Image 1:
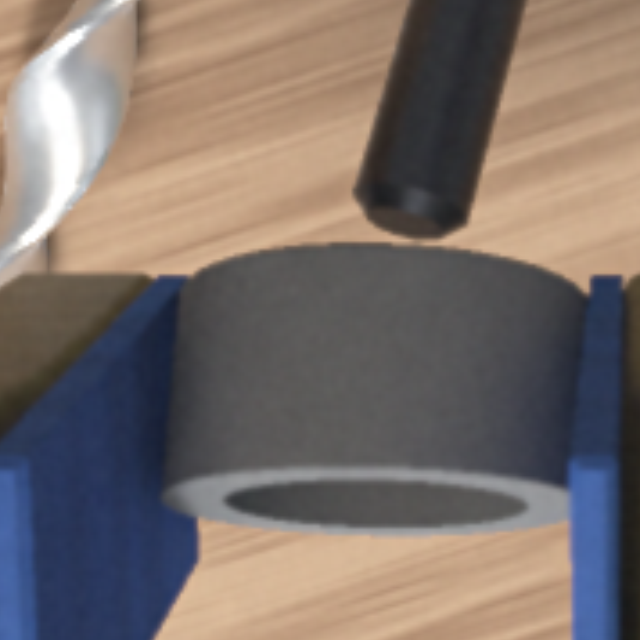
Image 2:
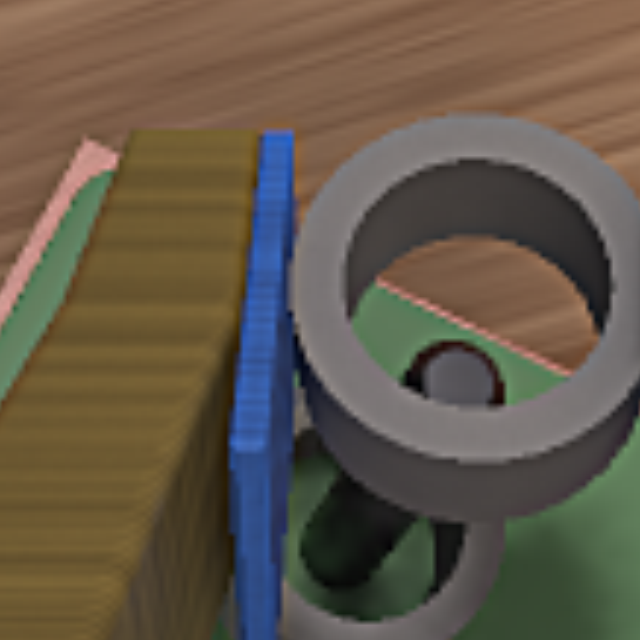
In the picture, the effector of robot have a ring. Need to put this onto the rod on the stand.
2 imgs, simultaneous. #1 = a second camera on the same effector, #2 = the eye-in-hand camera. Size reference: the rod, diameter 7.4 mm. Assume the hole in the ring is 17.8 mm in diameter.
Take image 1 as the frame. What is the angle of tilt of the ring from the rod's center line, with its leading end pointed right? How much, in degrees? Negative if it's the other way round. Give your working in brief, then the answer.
Leading end at (388, 298)
10 mm back along its center line: (379, 464)
If it were straight, that would be at (343, 458)
The difference has a component of 36.3 px right
At about 16.97 px/mm, that's 36.3 / 16.97 = 2.1 mm
Its back end leans asin(2.1 / 10) = 12° that way, so its leading end points left
Answer: -12
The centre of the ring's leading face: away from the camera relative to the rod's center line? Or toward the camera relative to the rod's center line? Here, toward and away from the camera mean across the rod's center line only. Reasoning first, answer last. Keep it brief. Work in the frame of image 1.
Image 1: leading end at (388, 298), rod at (405, 225)
Image 2: leading end at (473, 352), rod at (459, 383)
Let g be the gap along the axis, d the offset away from image 1's camera, and s the offset to the right in image 1
s ≈ 0.2 mm
In image 1 it looks 4.6 mm out along the axis: 0.95 g + 0.31 d = 4.6
In image 2 it looks 2.3 mm out along the axis: 0.38 g + 0.85 d - 0.36 s = 2.3
Solving: g = 4.6 mm, d = 0.7 mm
Answer: Away
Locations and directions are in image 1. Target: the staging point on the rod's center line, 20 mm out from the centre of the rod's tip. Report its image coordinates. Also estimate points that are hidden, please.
(315, 548)
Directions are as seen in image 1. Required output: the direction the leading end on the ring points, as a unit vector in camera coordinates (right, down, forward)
[0.00, -0.92, 0.39]
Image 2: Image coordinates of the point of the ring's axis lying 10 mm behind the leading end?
(476, 294)
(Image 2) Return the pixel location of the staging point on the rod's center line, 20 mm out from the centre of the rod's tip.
(528, 286)
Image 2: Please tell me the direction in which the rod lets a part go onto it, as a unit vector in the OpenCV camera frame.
[-0.21, 0.49, 0.85]
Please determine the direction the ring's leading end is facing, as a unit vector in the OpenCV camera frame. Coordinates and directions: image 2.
[0.00, 0.55, 0.84]
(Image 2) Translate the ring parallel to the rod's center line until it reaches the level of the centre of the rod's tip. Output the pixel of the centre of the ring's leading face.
(458, 372)
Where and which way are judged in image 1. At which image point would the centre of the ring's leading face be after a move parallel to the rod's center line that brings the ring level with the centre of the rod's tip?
(407, 229)
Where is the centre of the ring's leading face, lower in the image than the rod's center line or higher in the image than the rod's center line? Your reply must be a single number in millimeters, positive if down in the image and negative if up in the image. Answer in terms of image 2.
-0.8
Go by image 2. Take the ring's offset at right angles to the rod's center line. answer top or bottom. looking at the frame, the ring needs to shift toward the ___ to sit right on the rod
bottom
